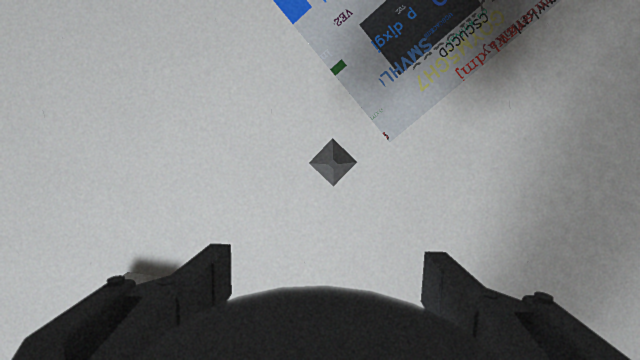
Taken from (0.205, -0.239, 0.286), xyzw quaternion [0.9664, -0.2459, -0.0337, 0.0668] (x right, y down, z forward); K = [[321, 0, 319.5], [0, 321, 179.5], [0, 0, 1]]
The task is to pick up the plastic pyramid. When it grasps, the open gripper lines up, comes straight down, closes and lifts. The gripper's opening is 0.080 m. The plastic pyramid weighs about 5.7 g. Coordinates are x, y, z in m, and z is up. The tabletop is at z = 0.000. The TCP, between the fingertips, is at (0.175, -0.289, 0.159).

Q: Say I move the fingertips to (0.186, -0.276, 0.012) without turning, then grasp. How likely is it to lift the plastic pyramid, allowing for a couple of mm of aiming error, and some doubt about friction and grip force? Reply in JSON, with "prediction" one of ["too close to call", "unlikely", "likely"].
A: {"prediction": "unlikely"}
